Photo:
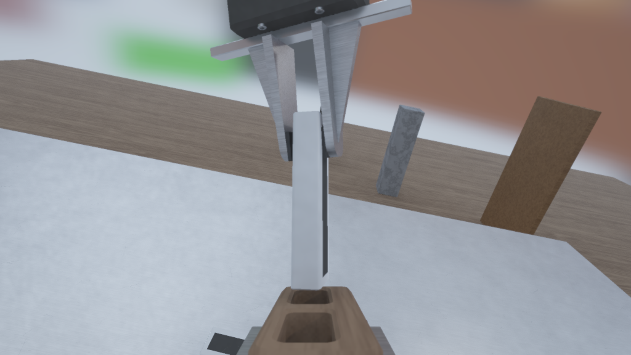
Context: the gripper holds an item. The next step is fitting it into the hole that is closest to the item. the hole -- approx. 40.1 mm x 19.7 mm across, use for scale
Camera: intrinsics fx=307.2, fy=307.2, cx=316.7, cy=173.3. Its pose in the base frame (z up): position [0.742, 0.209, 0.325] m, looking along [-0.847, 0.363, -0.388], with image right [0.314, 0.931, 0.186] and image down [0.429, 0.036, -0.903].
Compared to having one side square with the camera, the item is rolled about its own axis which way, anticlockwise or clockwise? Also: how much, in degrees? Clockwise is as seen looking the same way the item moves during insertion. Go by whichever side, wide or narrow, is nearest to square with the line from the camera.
11° clockwise
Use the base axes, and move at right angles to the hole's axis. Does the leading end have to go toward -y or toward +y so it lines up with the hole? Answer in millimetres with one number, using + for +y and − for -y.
-0.4
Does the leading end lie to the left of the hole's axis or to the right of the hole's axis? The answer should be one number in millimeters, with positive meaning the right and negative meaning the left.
0.6
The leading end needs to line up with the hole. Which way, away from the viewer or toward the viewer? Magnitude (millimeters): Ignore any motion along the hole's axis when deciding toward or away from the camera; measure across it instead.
Can't tell exactly from this view: somewhere between 7.0 mm toward and 4.0 mm away. A closer look or another angle would help.
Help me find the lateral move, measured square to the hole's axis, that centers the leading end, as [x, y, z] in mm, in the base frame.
[-0.4, -0.4, -0.3]
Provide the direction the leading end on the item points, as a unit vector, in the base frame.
[0.57, -0.03, -0.82]
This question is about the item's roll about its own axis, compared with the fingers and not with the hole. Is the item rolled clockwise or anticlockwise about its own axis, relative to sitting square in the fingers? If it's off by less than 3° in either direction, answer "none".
Anticlockwise
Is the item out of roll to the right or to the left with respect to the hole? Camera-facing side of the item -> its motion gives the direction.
Left
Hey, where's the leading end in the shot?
[311, 283]
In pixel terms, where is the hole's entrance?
[310, 294]
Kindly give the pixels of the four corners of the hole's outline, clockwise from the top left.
[295, 287], [327, 287], [330, 303], [289, 303]
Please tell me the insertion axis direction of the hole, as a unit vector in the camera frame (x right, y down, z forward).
[0.00, 0.98, -0.17]
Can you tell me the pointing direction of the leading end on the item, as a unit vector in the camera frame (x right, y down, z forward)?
[0.00, 0.98, -0.18]
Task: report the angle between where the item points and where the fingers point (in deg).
14
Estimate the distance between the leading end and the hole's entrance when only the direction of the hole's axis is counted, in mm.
5.5
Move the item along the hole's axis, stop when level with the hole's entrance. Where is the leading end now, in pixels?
[311, 294]
